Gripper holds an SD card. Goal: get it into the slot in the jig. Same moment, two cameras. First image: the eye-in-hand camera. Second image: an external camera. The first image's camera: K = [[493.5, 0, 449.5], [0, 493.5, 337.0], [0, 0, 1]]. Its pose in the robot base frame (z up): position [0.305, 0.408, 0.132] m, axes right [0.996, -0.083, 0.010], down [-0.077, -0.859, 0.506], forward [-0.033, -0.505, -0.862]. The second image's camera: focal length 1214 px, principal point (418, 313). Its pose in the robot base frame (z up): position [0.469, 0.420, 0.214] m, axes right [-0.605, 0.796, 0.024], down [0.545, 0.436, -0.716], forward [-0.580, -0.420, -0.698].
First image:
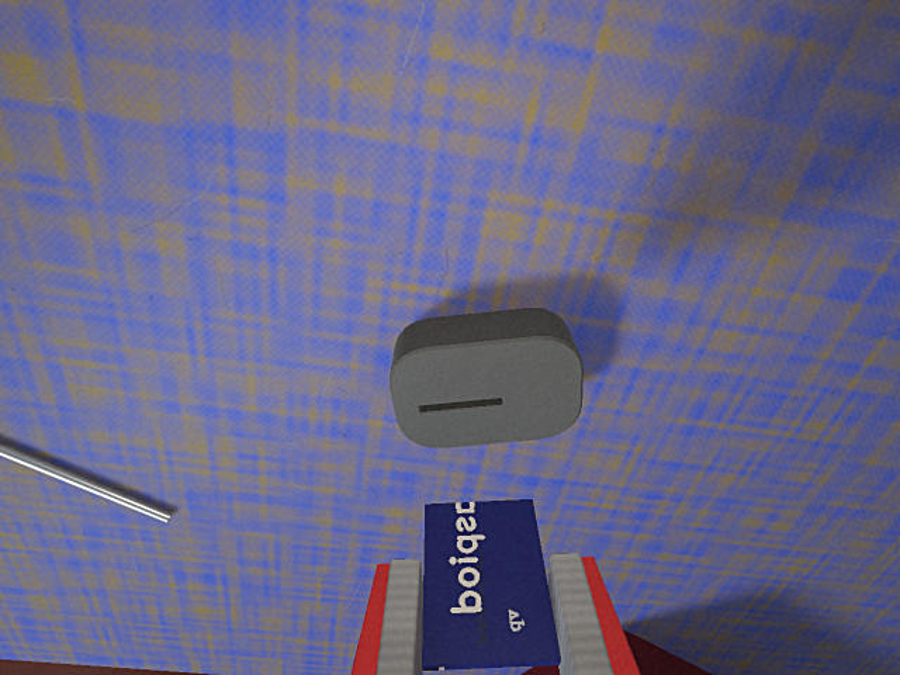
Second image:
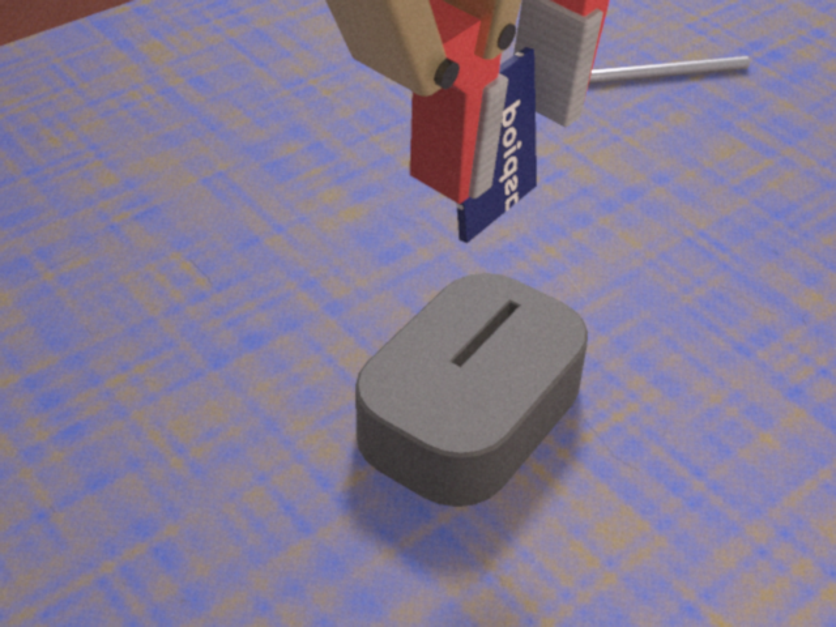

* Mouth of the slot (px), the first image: (461, 405)
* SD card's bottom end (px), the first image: (478, 503)
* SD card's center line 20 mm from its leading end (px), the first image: (486, 595)
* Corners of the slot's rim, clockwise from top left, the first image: (419, 406), (502, 398), (503, 405), (420, 413)
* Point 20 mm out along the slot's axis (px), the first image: (463, 454)
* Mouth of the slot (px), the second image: (485, 332)
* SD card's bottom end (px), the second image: (499, 213)
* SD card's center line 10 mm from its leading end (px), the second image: (497, 172)
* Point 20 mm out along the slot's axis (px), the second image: (491, 267)
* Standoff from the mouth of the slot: 38.3 mm
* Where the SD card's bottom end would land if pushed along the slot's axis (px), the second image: (487, 344)
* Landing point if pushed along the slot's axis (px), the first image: (470, 398)
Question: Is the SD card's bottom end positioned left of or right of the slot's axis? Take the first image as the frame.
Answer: Right
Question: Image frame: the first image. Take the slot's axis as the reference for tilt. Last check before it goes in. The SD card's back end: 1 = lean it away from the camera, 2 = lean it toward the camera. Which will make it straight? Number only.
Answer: 2
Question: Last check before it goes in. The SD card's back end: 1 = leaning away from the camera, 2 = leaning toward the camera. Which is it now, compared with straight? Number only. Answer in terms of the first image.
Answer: 1
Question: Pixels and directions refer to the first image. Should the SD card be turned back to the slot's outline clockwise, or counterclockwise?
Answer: counterclockwise
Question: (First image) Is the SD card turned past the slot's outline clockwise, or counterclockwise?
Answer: clockwise
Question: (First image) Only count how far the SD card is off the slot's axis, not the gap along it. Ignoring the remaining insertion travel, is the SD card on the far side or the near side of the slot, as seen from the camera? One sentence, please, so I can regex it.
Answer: It is on the near side.
